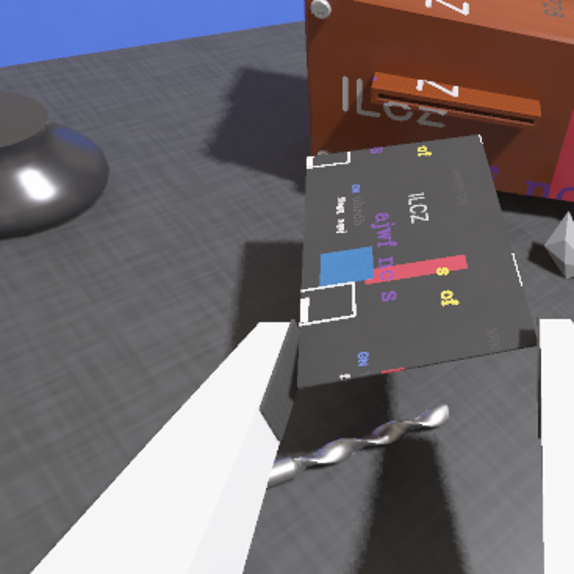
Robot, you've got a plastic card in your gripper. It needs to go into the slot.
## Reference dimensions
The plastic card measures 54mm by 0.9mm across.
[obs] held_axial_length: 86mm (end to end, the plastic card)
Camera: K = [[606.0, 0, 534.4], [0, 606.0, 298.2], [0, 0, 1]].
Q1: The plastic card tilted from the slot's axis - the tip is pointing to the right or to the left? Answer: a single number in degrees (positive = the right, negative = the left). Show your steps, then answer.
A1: Tip at (395, 146)
50 mm back along its center line: (408, 255)
If it were straight, that would be at (377, 254)
The difference has a component of 30.7 px to the right
At about 3.93 px/mm, that's 30.7 / 3.93 = 7.8 mm
Its back end leans asin(7.8 / 50) = 9° that way, so its tip points to the left
So: -9

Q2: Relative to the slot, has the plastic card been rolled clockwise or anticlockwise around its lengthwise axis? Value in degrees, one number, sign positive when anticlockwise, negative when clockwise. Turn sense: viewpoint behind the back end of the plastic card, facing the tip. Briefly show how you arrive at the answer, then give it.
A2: Across its tip, its midline runs from (312, 157) to (475, 135)
Matched to the slot, that would run from (308, 140) to (475, 151)
So it's rolled about 13° anticlockwise
So: +13
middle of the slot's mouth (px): (457, 109)
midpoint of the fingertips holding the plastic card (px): (419, 335)
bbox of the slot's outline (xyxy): [380, 94, 531, 124]
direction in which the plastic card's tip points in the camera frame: [-0.22, -0.74, 0.64]
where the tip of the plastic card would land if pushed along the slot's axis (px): (402, 104)
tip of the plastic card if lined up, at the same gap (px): (456, 151)
